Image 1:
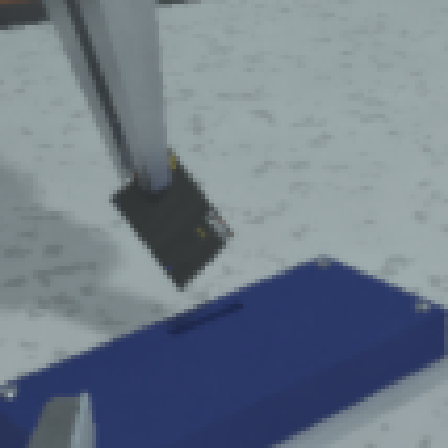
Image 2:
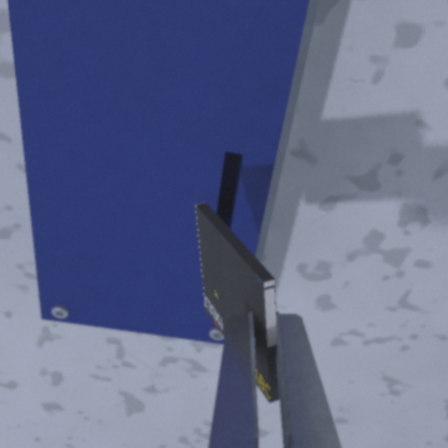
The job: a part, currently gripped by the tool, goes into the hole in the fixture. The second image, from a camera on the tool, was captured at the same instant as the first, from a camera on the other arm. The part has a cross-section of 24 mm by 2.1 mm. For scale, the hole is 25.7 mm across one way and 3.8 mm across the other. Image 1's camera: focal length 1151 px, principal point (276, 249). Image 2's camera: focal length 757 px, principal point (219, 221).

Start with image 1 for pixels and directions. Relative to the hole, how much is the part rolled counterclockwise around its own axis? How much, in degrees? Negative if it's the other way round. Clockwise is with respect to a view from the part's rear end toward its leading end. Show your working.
Across its leading end, its midline runs from (182, 291) to (233, 237)
Matched to the hole, that would run from (179, 292) to (236, 236)
So it's rolled about 8° counterclockwise
Final answer: 8
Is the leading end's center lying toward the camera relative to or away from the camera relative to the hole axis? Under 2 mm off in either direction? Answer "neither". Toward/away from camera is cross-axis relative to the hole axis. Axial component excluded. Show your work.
Image 1: leading end at (208, 263), hole at (206, 318)
Image 2: leading end at (205, 257), hole at (227, 198)
Let g be the gap along the axis, d the offset away from image 1's camera, and s the offset to the right in image 1
s ≈ 1.4 mm
In image 1 it looks 14.9 mm out along the axis: 0.89 g + 0.46 d = 14.9
In image 2 it looks -2.9 mm across the axis (right is positive): 0.79 d - 0.62 s = -2.9
Solving: g = 18.1 mm, d = -2.6 mm
Final answer: toward
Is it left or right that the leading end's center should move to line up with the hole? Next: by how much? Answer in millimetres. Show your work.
Leading end at (208, 263), hole at (206, 318)
Gap along the axis ≈ 18.1 mm
Pushed straight in, it lands at (211, 322)
Its miss has a component of 4.9 px right
Scale that way ≈ 3.54 px/mm
Offset = 4.9 / 3.54 = 1.4 mm
Final answer: 1.4 mm left
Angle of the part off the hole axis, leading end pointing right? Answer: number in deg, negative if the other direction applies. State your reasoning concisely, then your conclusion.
Leading end at (208, 263)
20 mm back along its center line: (165, 206)
If it were straight, that would be at (204, 195)
The difference has a component of 39.8 px left
At about 3.72 px/mm, that's 39.8 / 3.72 = 10.7 mm
Its rear end leans asin(10.7 / 20) = 32° that way, so its leading end points right
Final answer: 32
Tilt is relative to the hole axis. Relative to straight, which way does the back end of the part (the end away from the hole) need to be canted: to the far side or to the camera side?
Camera side
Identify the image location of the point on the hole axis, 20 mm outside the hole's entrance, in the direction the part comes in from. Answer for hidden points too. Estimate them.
(202, 254)
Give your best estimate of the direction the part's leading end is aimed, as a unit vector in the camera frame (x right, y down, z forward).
[0.56, 0.77, 0.29]
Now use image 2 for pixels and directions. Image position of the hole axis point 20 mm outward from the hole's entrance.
(218, 268)
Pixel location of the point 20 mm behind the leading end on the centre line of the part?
(244, 307)
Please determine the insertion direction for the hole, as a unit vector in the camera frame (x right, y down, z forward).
[0.09, -0.71, 0.70]
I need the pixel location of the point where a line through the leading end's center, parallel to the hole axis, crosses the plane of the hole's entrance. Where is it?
(214, 194)
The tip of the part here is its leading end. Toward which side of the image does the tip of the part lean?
Left
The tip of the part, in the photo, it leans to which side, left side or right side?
left
